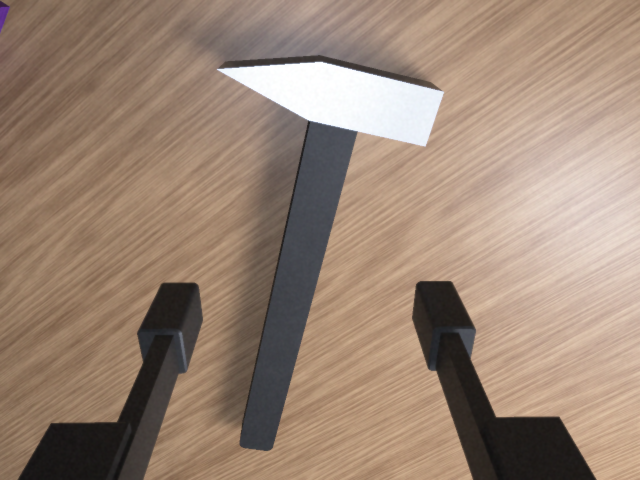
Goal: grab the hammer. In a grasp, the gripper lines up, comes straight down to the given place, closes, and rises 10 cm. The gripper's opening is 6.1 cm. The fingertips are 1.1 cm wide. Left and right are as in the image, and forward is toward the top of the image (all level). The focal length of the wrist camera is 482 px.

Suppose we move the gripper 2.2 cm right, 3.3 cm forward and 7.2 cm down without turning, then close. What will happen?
It's held firmly, and lifts cleanly.

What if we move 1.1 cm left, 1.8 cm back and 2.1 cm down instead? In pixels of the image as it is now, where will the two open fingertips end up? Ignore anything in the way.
(185, 311) and (364, 310)

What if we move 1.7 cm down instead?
(211, 271) and (403, 270)
